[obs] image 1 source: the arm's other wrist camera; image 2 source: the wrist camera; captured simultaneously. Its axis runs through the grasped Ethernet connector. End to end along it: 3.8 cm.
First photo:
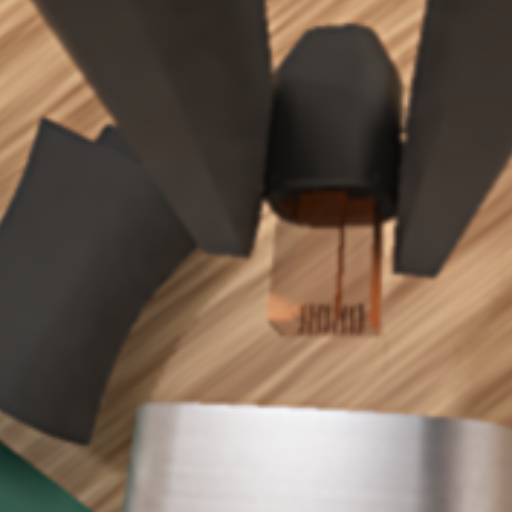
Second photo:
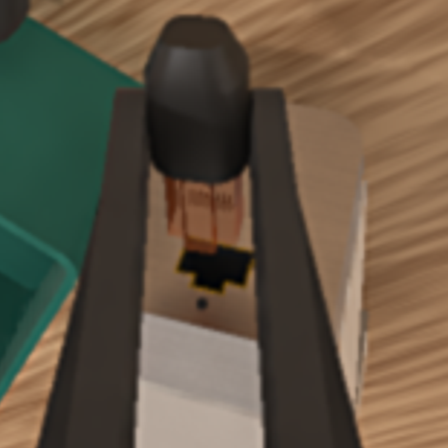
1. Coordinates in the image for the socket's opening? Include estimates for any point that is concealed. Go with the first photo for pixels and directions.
[327, 427]
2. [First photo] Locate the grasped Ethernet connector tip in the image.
[323, 330]
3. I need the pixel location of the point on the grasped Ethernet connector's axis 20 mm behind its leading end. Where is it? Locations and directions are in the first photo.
[333, 170]
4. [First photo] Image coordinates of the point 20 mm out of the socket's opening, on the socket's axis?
[342, 254]
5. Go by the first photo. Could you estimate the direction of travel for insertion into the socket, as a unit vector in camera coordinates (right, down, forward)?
[-0.09, 0.93, -0.36]
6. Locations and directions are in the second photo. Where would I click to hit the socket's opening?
[215, 261]
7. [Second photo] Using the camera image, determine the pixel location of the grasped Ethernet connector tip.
[206, 225]
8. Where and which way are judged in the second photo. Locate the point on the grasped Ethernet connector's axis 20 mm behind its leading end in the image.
[200, 127]
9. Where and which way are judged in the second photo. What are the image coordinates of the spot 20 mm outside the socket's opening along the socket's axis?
[213, 172]
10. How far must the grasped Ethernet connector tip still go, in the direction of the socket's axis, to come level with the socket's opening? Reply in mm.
10.4 mm
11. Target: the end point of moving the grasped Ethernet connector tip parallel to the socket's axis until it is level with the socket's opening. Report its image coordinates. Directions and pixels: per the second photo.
[208, 270]
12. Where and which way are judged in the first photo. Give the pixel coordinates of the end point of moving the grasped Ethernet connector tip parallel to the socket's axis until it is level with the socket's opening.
[315, 423]
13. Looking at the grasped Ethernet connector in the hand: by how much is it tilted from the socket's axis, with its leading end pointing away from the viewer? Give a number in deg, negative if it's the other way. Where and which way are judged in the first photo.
-3
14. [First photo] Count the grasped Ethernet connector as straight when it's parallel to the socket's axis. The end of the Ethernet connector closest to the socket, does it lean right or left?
It leans right.
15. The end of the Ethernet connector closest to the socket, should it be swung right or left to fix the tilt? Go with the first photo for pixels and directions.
It should be swung left.
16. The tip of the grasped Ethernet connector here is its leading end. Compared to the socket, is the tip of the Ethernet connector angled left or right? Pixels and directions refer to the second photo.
Right.
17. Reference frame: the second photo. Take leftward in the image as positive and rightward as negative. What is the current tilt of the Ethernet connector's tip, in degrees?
-2°
